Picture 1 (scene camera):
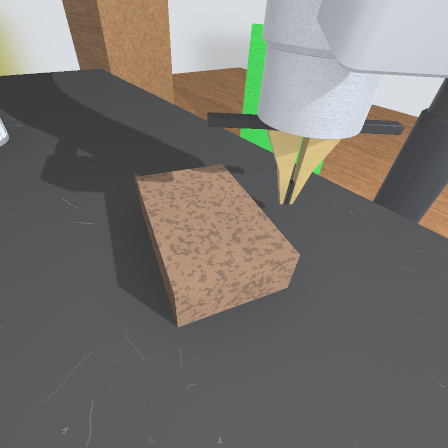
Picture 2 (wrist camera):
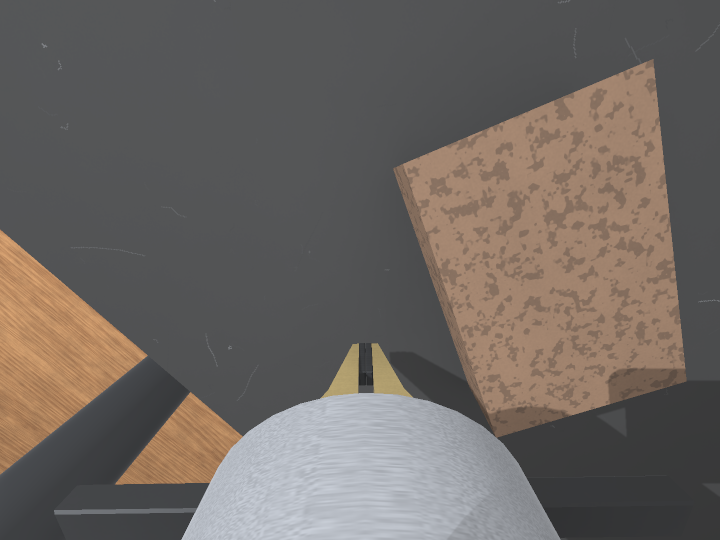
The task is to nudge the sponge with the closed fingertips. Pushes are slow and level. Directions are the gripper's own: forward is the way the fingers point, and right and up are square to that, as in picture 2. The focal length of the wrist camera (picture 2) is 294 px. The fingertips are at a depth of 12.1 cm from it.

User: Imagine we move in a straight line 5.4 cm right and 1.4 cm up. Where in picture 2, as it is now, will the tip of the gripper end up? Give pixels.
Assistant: [501, 315]

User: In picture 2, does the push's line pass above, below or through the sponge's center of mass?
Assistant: Below it

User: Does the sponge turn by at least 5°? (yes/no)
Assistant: yes
